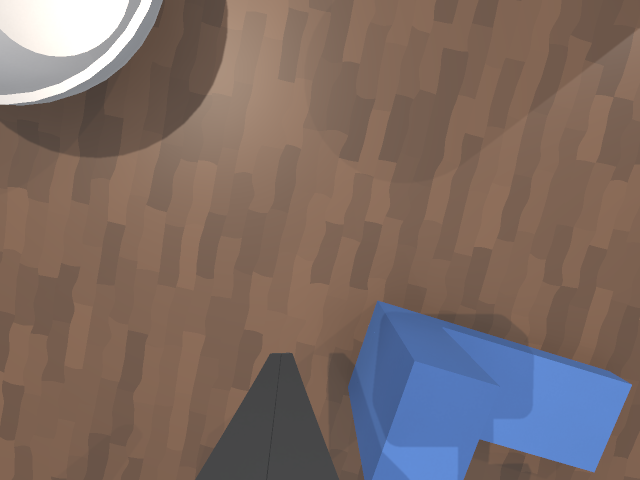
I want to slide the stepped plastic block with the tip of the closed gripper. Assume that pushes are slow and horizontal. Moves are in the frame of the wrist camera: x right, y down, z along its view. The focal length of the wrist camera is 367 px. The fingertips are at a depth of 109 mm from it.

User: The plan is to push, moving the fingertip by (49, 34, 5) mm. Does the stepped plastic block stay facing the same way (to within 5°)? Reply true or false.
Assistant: false

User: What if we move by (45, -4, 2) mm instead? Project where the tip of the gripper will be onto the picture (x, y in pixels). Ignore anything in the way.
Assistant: (431, 346)
